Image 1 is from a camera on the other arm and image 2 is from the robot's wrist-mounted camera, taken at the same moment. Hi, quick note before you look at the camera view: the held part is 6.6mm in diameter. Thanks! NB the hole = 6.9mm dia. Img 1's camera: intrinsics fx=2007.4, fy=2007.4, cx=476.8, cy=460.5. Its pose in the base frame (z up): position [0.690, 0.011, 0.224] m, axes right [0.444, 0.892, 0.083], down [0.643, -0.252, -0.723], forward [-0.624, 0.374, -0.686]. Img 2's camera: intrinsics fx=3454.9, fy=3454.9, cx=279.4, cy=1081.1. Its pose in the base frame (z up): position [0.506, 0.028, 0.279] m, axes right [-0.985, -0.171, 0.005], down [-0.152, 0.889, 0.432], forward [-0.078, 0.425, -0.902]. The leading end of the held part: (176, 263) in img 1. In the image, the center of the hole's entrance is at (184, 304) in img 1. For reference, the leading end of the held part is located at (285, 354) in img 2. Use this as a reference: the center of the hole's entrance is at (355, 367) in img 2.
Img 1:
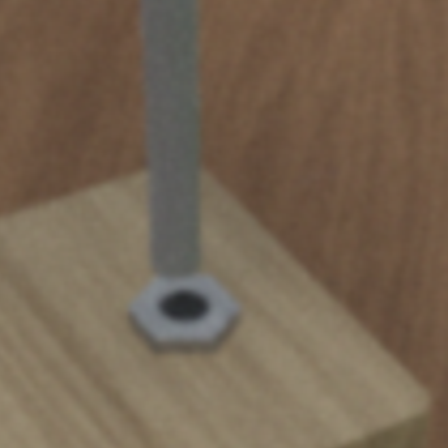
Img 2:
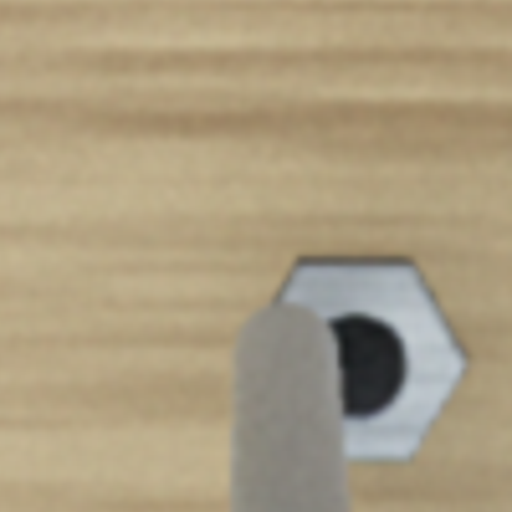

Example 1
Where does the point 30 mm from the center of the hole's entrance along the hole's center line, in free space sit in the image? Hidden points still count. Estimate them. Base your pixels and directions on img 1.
(180, 117)
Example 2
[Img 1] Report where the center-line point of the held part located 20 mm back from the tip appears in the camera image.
(172, 134)
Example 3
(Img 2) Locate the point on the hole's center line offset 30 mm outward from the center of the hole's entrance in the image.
(367, 492)
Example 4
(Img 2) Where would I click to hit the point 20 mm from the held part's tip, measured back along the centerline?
(288, 437)
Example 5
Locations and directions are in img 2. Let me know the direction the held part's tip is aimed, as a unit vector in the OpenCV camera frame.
[-0.01, -0.43, 0.90]
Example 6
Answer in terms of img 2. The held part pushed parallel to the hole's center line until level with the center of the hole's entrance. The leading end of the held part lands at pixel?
(284, 311)
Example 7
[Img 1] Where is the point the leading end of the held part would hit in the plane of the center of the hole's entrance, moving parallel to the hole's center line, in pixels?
(177, 333)
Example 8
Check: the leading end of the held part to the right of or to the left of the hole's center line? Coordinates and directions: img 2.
Left
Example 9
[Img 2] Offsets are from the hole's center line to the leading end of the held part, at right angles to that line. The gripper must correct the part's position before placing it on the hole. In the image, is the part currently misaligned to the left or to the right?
To the left
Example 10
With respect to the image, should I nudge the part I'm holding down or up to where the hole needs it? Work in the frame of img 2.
down
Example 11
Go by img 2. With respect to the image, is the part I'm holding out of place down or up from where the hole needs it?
up
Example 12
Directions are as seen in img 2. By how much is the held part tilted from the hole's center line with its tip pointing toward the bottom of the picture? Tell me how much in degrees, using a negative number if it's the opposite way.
0
